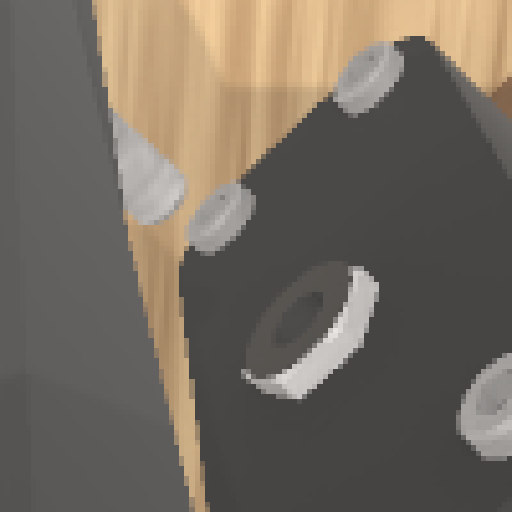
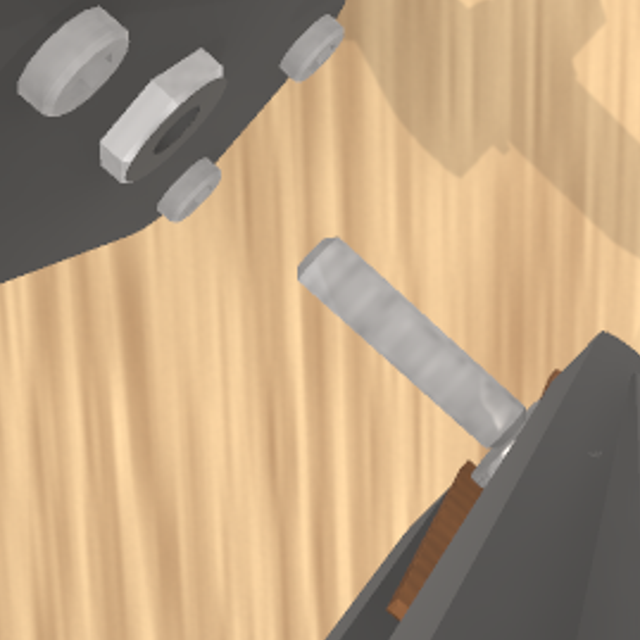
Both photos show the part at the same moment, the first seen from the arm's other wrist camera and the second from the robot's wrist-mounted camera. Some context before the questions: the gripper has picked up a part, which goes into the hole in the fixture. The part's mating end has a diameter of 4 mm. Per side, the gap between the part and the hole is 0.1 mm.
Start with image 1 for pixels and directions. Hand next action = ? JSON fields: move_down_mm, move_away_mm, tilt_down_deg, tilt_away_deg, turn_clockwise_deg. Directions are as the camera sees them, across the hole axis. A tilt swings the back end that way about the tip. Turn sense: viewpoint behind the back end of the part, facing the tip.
{"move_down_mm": 0.1, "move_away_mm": 0.1, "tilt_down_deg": 0, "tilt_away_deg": 0, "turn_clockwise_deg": 0}
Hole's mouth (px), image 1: (298, 319)
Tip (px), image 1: (170, 206)
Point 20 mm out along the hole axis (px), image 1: (67, 117)
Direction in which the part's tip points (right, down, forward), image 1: [0.71, 0.67, 0.22]
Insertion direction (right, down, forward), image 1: [0.72, 0.66, 0.22]
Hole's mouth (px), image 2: (176, 129)
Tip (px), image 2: (311, 252)
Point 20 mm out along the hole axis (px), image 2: (411, 338)
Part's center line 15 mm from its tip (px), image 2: (479, 404)
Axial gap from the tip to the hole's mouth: 11.4 mm
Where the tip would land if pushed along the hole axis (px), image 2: (175, 131)
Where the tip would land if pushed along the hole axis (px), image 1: (299, 318)
